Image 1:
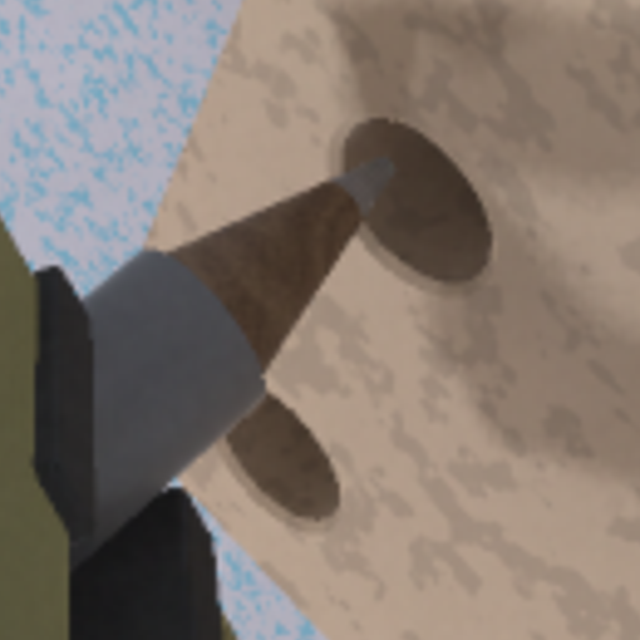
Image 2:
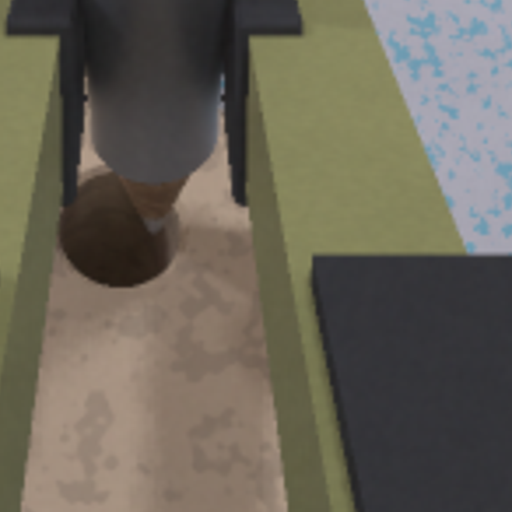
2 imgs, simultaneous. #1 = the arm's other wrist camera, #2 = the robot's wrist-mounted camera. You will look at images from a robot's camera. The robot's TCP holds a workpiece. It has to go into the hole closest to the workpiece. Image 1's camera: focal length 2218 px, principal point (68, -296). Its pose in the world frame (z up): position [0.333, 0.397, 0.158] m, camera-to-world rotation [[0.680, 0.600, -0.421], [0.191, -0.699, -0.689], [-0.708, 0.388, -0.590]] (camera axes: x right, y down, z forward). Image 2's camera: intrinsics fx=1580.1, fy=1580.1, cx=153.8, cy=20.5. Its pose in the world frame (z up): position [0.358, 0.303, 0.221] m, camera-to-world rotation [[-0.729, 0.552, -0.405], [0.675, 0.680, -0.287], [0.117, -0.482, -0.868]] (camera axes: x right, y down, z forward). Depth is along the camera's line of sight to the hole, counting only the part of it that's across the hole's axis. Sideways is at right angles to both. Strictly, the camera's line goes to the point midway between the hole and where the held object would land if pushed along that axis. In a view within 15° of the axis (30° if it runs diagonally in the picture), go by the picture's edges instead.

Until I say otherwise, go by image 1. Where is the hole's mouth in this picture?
(408, 206)

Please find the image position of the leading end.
(388, 163)

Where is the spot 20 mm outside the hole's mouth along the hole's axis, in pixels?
(224, 361)

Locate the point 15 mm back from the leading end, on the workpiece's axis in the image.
(239, 291)

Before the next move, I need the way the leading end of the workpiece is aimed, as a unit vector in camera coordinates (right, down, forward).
[0.75, -0.50, 0.43]

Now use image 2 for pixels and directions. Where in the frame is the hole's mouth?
(120, 226)

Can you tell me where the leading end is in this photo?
(154, 227)

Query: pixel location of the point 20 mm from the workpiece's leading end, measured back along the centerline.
(154, 122)

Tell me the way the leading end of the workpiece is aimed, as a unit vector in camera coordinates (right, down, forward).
[0.00, 0.63, 0.78]

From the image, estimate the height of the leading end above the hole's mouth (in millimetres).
0

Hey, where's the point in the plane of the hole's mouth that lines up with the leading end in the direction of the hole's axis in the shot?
(153, 228)

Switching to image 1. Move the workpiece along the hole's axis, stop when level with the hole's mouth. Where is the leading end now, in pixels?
(391, 161)

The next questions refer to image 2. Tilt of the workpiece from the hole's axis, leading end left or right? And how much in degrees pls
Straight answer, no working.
8.9° right

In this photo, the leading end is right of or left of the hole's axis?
Right

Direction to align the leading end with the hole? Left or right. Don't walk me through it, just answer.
Left

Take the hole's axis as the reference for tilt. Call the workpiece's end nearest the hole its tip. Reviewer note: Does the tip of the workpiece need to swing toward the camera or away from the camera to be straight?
The tip needs to swing 7.7° away from the camera.

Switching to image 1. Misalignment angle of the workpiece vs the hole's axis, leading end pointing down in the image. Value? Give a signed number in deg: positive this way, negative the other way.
-1.0

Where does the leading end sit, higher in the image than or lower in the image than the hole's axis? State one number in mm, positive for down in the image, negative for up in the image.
-3

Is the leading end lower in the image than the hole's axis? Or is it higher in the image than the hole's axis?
Higher
